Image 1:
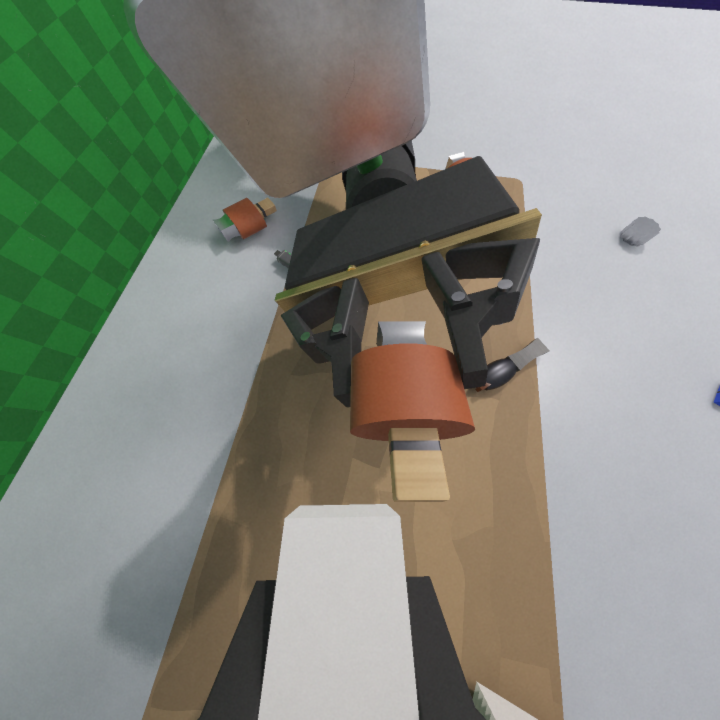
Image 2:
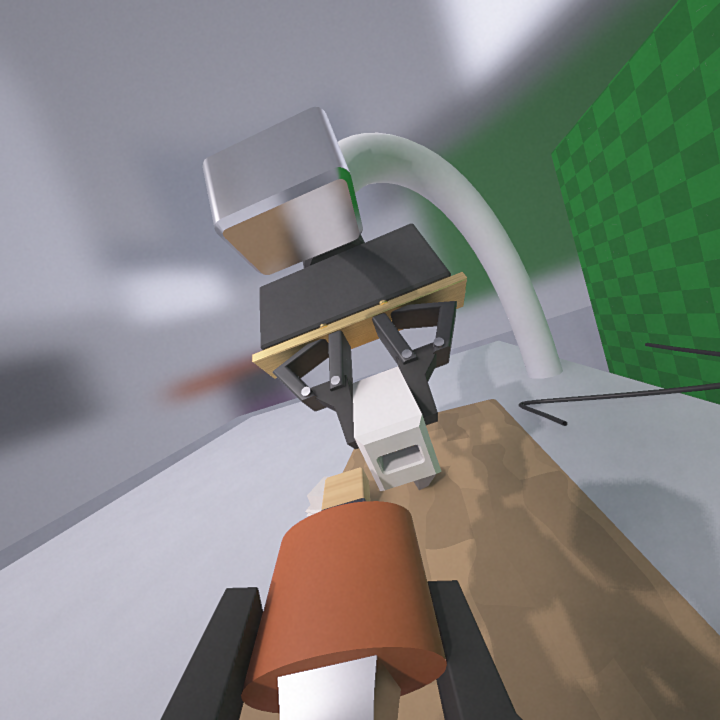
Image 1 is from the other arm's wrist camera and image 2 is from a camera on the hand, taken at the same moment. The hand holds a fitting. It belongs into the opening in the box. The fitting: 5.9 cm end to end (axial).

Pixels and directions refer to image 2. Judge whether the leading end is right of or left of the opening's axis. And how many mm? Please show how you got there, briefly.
Leading end at (347, 479), opening at (400, 459)
Gap along the axis ≈ 1.2 mm
Pushed straight in, it lands at (347, 476)
Its miss has a component of 55.4 px left
Scale that way ≈ 2.79 px/mm
Offset = 55.4 / 2.79 = 19.9 mm
So: left, 19.9 mm

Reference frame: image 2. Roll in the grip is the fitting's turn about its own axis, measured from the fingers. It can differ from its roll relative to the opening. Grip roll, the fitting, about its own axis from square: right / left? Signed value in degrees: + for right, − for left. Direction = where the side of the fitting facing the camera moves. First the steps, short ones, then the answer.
Across its leading end, its midline runs from (329, 484) to (365, 473)
Square in the fingers, that would run from (327, 479) to (366, 478)
So it's rolled about 20° left
So: -20

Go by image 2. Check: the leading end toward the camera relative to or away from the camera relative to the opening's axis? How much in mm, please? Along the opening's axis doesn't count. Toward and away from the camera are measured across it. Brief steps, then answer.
Image 2: leading end at (347, 479), opening at (400, 459)
Image 1: leading end at (420, 501), opening at (345, 507)
Let g be the gap along the axis, d the offset away from image 2's camera, and s the offset to the right in image 2
s ≈ -19.9 mm
In image 2 it looks 2.0 mm out along the axis: 0.7 g + 0.71 d + 0.11 s = 2.0
In image 1 it looks 1.3 mm out along the axis: 1.0 g - 0.05 d - 0.02 s = 1.3
Solving: g = 1.1 mm, d = 4.8 mm
So: away, 4.8 mm

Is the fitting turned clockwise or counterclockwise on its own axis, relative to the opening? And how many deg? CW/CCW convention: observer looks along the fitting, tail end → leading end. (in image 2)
clockwise, 1 degree

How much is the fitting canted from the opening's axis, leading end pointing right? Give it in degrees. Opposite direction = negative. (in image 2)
1
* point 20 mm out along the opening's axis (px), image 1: (346, 433)
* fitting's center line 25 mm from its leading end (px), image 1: (409, 413)
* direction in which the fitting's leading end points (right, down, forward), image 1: [0.00, 0.82, -0.57]
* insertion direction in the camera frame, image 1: [0.02, 0.82, -0.57]
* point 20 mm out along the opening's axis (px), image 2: (415, 512)
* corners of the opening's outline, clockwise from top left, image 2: (377, 458), (418, 445), (423, 461), (384, 473)
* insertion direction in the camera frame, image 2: [-0.04, -0.35, 0.94]
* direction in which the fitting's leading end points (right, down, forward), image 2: [-0.03, -0.35, 0.93]
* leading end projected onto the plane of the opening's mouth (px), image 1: (421, 506)
